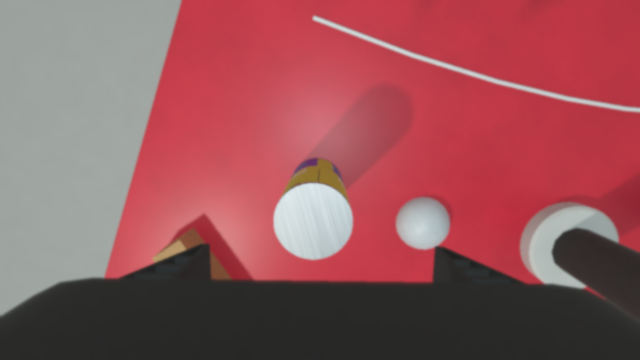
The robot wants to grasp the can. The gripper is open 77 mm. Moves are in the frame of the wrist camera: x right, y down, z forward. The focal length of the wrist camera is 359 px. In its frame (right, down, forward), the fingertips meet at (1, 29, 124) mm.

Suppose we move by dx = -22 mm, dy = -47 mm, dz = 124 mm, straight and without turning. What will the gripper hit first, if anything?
Nothing

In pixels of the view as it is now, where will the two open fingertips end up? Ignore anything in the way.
(233, 153) and (344, 154)

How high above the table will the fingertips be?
118 mm

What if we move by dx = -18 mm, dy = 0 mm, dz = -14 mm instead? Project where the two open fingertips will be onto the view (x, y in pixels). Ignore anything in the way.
(137, 273) and (387, 276)

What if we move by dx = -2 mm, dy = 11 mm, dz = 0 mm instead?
(204, 293) and (427, 296)

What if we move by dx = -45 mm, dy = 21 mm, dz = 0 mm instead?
(80, 322) and (302, 326)

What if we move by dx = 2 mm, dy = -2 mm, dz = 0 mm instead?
(217, 257) and (440, 260)

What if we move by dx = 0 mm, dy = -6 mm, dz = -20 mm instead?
(189, 257) and (453, 261)

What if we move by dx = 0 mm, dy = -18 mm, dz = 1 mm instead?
(211, 211) and (432, 214)

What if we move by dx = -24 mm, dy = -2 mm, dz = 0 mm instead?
(142, 258) and (364, 261)
